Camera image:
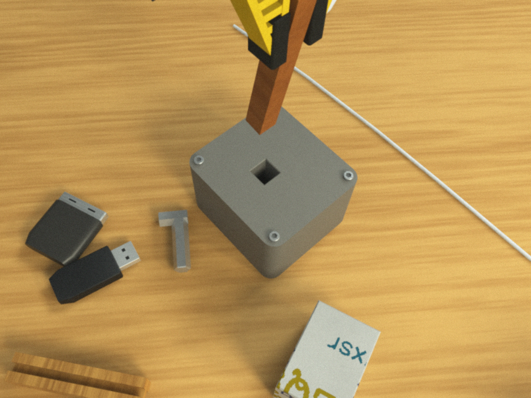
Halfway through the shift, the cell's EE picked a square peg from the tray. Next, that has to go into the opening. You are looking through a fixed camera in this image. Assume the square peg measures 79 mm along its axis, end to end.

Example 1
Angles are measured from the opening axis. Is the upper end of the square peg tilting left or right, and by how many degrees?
Right, 8 degrees

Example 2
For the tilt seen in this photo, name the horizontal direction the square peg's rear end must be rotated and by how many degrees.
Left, 8°

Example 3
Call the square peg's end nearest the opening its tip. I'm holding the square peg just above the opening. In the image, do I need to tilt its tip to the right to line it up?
Yes

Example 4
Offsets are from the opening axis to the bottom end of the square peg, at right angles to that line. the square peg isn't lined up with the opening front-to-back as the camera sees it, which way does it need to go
forward, toward the camera

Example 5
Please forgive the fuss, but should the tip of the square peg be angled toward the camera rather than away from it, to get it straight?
Yes

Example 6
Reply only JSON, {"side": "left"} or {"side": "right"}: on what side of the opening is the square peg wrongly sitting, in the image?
{"side": "left"}

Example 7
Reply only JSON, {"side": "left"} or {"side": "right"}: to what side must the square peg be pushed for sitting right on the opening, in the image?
{"side": "right"}
